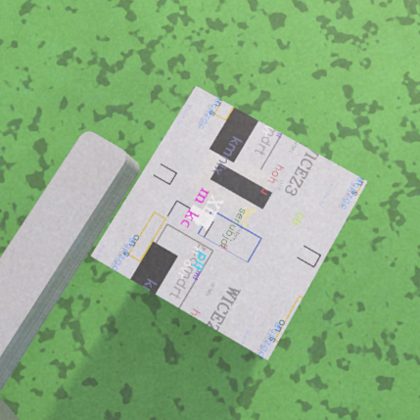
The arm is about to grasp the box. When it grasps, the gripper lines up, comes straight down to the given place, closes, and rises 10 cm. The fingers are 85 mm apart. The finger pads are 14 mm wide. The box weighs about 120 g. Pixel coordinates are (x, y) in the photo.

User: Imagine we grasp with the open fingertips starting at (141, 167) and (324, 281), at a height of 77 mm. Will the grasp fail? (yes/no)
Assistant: no
